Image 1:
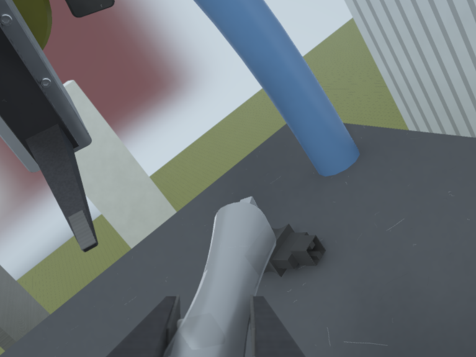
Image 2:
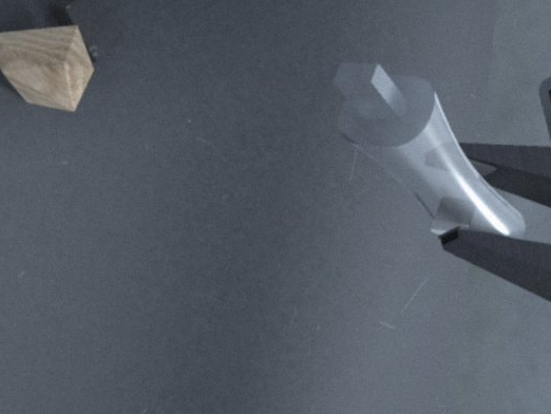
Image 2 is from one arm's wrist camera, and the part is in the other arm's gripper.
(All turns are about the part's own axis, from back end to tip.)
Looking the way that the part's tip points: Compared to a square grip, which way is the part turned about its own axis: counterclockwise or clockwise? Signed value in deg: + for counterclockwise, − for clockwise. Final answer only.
26
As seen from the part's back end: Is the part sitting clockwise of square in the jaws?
No
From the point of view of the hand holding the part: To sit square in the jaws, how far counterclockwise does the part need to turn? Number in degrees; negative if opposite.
-26
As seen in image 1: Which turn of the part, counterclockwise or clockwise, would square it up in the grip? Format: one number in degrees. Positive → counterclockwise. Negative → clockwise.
-26
